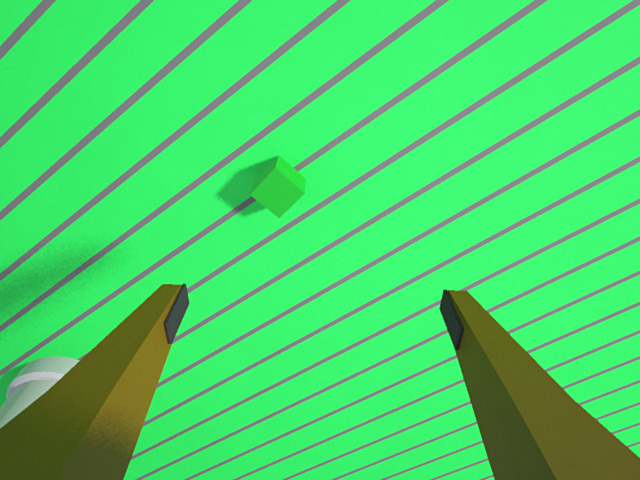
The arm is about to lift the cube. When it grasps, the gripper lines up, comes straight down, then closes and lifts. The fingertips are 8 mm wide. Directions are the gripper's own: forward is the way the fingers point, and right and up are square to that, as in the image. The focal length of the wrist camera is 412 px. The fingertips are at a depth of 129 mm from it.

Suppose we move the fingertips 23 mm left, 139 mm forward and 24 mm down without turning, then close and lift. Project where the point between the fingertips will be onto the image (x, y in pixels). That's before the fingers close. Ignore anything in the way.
(280, 188)

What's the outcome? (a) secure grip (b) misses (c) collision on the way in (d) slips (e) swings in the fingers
a

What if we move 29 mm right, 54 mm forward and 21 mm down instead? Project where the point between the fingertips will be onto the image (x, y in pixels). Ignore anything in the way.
(379, 260)

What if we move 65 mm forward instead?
(316, 206)

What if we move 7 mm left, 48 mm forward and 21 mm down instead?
(298, 266)

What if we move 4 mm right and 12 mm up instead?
(329, 265)
